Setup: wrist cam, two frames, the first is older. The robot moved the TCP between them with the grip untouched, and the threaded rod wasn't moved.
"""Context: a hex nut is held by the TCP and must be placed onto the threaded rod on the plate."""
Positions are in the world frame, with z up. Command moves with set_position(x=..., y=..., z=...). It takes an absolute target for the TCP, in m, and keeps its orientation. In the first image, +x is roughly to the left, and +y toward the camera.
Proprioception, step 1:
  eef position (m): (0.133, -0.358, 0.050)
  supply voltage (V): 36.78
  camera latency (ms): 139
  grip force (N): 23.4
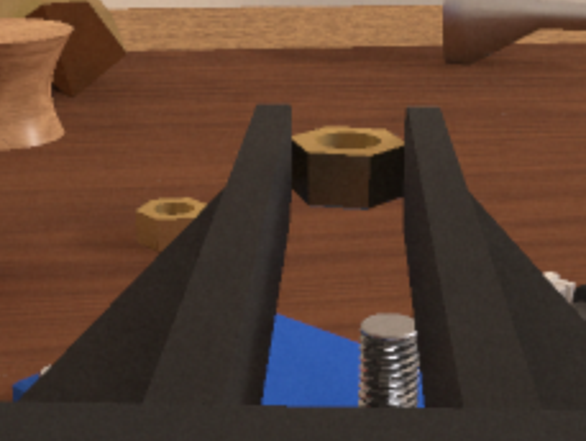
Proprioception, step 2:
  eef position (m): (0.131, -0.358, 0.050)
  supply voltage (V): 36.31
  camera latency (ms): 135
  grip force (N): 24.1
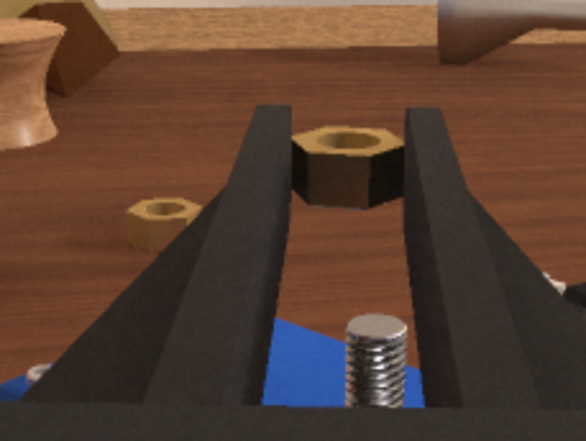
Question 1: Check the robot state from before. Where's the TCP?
(0.131, -0.358, 0.050)
